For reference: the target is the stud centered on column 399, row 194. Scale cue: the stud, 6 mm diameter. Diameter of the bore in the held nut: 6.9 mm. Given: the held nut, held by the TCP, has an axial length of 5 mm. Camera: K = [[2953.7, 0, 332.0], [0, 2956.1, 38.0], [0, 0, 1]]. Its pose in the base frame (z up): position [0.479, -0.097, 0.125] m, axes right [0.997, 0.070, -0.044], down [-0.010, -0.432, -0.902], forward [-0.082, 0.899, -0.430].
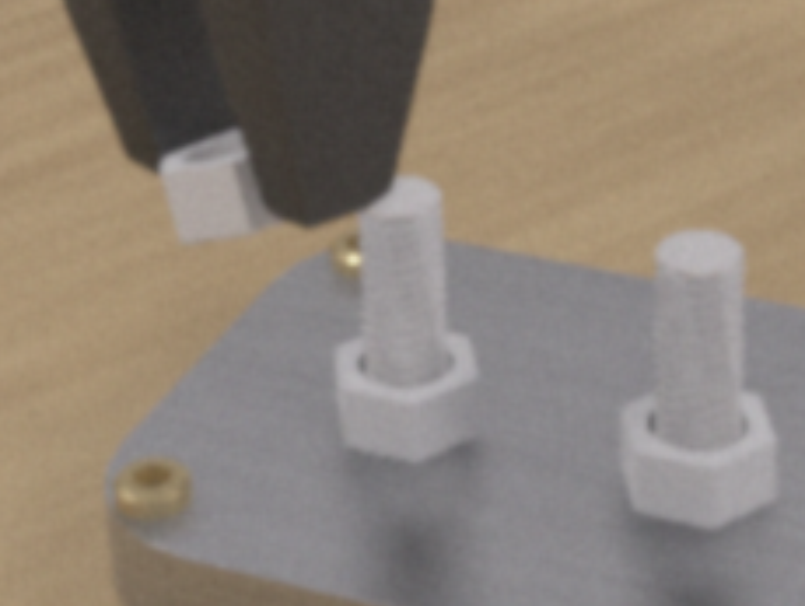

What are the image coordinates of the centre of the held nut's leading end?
[251, 219]
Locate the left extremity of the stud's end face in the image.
[357, 197]
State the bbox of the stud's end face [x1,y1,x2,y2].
[358, 175, 441, 215]
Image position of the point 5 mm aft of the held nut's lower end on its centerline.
[232, 148]
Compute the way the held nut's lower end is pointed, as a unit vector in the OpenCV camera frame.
[0.26, 0.95, 0.15]
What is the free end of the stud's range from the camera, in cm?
20.5 cm
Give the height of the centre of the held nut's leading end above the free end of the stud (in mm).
3 mm
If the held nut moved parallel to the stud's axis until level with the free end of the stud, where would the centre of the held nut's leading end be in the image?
[254, 256]
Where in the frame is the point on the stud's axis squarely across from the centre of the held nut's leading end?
[398, 158]
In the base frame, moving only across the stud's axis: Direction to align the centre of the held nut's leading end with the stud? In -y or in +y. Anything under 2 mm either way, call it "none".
+y
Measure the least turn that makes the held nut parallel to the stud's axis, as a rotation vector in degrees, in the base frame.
[15, 14, 0]
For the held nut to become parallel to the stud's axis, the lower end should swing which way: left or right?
left
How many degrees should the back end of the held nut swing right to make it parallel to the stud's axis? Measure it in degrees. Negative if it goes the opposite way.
12
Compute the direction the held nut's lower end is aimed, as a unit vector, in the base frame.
[0.24, -0.26, -0.93]
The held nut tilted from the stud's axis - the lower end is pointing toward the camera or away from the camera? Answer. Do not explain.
toward
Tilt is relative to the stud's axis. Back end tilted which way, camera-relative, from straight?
Away from the camera.
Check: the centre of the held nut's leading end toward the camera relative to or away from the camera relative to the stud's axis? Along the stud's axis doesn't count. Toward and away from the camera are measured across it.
toward
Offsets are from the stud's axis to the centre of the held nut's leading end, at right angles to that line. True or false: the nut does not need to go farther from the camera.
False
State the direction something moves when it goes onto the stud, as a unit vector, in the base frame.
[0.00, 0.00, -1.00]
